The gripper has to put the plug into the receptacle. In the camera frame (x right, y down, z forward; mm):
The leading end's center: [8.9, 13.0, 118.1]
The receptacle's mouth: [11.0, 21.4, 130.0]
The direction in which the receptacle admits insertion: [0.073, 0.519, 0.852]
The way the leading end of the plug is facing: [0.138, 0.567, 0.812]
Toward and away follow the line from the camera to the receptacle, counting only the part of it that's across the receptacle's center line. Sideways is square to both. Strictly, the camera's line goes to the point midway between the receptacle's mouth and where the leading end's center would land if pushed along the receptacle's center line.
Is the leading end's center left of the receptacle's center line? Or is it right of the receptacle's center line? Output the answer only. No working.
Left

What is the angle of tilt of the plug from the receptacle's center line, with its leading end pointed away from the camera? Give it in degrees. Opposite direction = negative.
-3.5

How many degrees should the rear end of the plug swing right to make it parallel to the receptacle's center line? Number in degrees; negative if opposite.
3.9

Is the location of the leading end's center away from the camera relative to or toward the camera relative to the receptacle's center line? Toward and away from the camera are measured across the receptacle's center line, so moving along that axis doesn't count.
Away
